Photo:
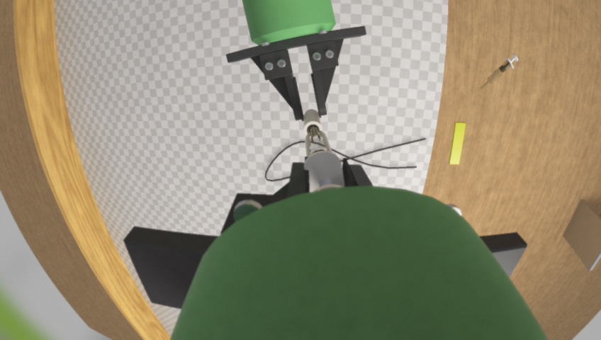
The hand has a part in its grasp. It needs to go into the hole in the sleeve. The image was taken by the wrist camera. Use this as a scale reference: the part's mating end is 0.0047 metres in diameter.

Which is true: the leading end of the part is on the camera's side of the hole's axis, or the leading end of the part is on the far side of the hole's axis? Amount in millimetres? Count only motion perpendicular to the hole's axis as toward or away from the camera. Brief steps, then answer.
Tip at (313, 130), hole at (313, 130)
Gap along the axis ≈ 11.0 mm
Pushed straight in, it lands at (313, 124)
Its miss has a component of 5.5 px towards the camera
Scale that way ≈ 1.6 px/mm
Offset = 5.5 / 1.6 = 3.4 mm
Answer: camera's side, 3.4 mm
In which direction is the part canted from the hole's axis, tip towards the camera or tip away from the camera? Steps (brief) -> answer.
If it were straight, the part would be seen about 17° from end-on
It's seen about 15° from end-on
Its tail end leans 17 - 15 = 2° towards the camera, so its tip points away from the camera
Answer: away
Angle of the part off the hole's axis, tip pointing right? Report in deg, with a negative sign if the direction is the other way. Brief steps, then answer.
Tip at (313, 130)
50 mm back along its center line: (321, 163)
If it were straight, that would be at (318, 167)
The difference has a component of 3.3 px right
At about 2.58 px/mm, that's 3.3 / 2.58 = 1.3 mm
Its tail end leans asin(1.3 / 50) = 1° that way, so its tip points left
Answer: -1
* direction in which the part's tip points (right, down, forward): [-0.01, -0.38, 0.92]
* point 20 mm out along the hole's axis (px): (314, 141)
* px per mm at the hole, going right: 1.7
